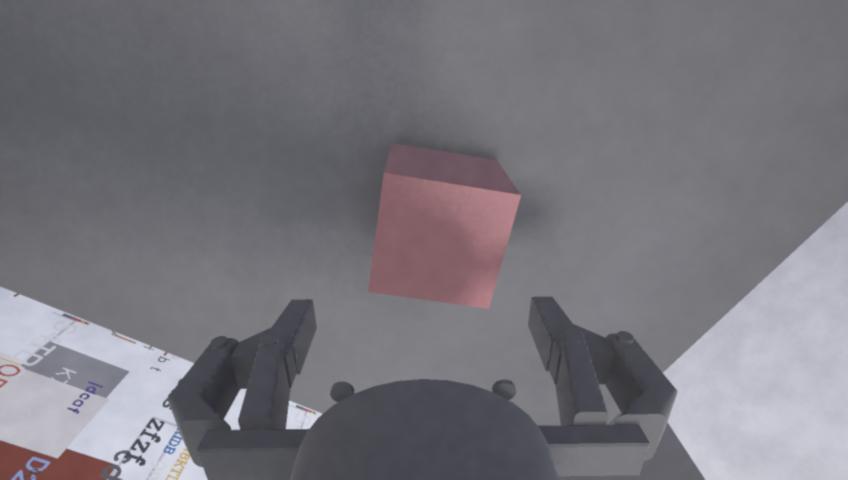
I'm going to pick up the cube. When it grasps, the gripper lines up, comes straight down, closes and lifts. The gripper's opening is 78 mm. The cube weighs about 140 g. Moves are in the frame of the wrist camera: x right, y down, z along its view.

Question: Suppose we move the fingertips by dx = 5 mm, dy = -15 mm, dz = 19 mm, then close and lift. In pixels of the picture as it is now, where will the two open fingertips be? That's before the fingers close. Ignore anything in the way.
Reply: (339, 268) and (529, 266)

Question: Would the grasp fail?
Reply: Yes.

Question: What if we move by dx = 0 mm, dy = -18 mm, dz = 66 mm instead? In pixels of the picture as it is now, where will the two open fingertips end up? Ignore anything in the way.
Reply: (348, 255) and (497, 254)

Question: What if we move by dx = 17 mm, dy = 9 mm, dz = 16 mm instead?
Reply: (367, 329) and (560, 327)
